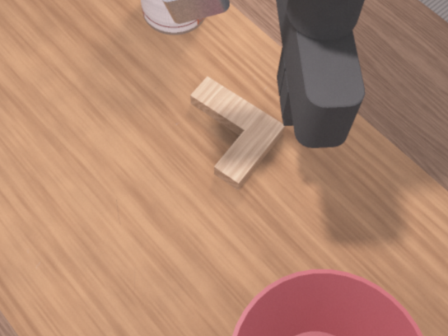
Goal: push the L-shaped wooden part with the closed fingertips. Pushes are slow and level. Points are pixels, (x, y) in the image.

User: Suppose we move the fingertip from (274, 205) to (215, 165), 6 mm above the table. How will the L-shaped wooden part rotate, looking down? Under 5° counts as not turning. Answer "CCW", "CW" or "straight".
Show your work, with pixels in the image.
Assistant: In the image, it goes mostly left.
The center of mass is at (238, 129).
The push's line passes below the center of mass.
Pushing left, below the center of mass, turns it clockwise.
Answer: CW
